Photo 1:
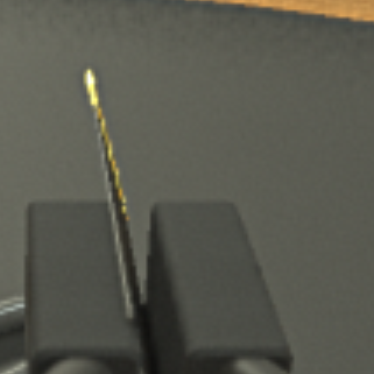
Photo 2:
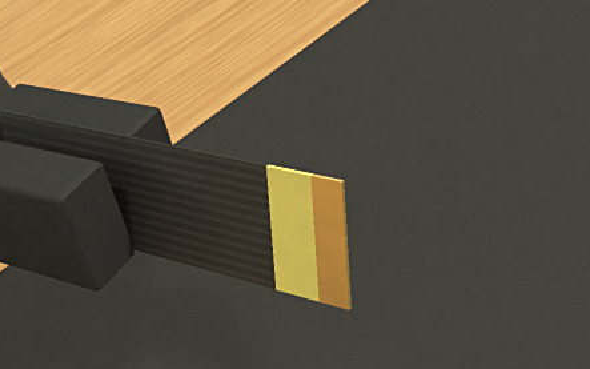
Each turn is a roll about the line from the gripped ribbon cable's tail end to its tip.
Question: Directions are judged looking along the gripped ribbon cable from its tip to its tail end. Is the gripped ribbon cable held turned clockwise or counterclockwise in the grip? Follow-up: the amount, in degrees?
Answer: Clockwise, 16.1°
